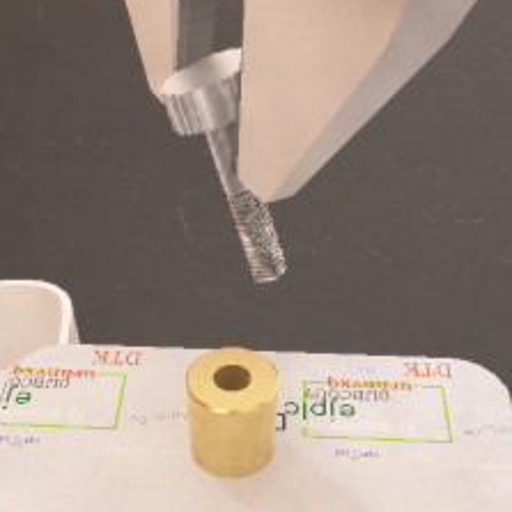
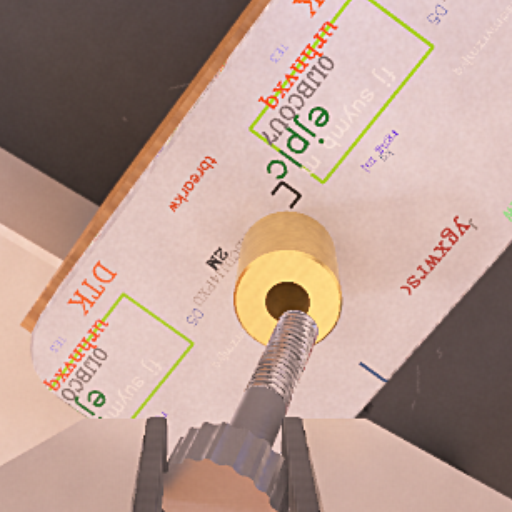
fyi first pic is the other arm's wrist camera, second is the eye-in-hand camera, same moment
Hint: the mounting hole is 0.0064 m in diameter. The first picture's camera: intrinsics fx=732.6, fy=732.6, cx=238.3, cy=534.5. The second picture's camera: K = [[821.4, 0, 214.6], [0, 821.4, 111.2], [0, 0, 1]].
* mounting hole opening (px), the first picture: [232, 377]
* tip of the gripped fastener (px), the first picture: [269, 272]
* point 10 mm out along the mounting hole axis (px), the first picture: [232, 329]
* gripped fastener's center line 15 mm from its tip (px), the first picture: [237, 171]
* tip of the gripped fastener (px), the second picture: [298, 326]
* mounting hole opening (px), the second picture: [287, 302]
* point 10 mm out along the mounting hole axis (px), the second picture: [287, 336]
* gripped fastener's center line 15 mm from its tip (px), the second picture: [259, 415]
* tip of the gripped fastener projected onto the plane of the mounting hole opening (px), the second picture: [297, 264]
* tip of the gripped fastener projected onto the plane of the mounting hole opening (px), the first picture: [265, 369]

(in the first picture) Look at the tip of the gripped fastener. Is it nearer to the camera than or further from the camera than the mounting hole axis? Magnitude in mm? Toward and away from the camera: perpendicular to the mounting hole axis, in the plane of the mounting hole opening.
2 mm further

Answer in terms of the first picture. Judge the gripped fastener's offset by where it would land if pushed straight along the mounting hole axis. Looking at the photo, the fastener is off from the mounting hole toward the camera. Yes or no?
No

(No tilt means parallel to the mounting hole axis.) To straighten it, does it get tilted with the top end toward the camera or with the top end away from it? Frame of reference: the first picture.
Top toward

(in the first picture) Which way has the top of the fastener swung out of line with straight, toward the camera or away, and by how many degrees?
Away from the camera, 7°

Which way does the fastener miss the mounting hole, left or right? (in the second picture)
right

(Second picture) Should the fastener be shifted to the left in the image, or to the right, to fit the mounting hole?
It should be shifted to the left.
